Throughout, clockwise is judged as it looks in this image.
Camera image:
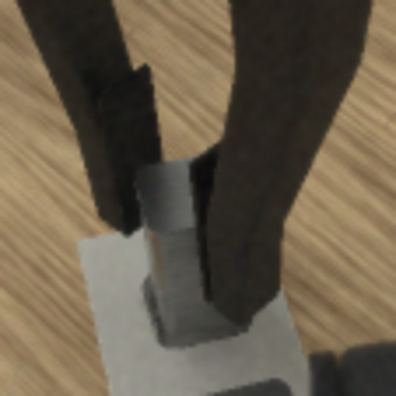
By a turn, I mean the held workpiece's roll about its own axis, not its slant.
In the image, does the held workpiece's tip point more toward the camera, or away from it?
away
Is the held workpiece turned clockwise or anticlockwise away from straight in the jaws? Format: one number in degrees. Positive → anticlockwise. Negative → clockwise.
-30.8
